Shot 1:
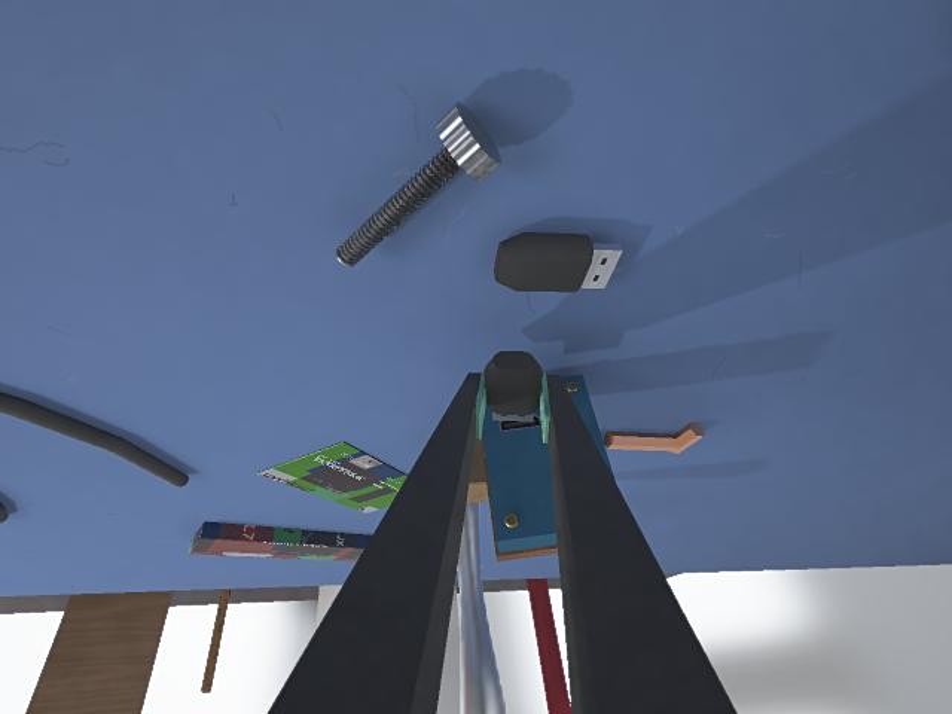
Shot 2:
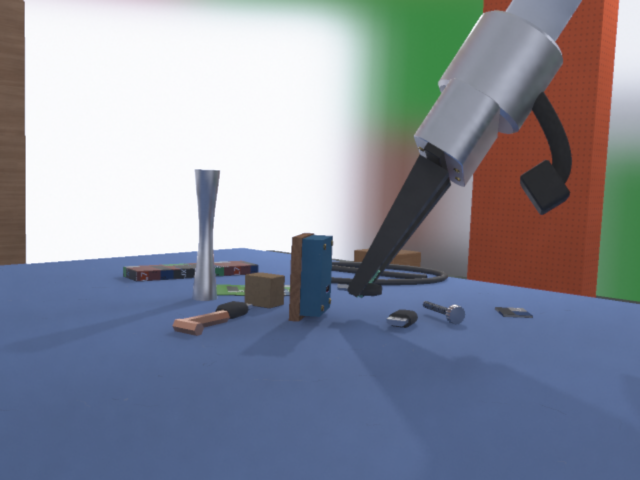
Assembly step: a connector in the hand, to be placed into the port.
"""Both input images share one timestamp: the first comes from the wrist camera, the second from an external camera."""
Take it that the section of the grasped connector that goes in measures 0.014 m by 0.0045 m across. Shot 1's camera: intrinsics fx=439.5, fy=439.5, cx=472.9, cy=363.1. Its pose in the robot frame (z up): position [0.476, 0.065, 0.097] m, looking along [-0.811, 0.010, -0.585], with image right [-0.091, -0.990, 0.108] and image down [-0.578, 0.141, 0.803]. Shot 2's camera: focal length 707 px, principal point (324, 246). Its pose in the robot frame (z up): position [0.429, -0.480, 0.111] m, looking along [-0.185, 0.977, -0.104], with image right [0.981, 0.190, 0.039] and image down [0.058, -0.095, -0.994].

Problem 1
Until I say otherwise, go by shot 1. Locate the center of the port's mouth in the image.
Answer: (519, 422)
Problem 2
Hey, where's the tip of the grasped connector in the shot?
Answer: (512, 415)
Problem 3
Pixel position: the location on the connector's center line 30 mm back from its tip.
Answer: (513, 366)
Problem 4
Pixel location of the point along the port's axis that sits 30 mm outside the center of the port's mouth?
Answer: (519, 377)
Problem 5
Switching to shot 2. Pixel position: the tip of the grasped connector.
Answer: (338, 287)
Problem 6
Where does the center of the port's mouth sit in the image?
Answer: (327, 288)
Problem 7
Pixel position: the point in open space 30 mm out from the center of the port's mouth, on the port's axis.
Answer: (366, 291)
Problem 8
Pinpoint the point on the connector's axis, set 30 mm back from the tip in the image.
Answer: (377, 290)
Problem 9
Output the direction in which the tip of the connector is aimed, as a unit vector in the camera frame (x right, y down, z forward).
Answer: [-0.98, -0.06, 0.21]
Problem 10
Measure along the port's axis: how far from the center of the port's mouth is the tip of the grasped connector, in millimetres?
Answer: 8 mm
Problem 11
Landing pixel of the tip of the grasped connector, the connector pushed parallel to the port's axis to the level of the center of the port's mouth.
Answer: (328, 286)
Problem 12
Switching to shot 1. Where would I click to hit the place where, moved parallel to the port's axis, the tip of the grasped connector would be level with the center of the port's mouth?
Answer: (513, 426)
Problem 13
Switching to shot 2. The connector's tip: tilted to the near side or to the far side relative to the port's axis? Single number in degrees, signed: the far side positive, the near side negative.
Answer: 1.3
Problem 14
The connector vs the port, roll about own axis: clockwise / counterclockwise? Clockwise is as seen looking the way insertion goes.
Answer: Clockwise
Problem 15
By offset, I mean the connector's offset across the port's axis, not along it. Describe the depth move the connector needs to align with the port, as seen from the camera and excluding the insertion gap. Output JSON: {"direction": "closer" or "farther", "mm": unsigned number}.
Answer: {"direction": "closer", "mm": 2}
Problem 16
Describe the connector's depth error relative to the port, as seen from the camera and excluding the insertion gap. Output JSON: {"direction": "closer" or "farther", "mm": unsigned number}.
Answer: {"direction": "farther", "mm": 2}
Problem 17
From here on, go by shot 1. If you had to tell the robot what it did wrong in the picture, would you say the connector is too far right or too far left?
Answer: I'd say it's too far left.
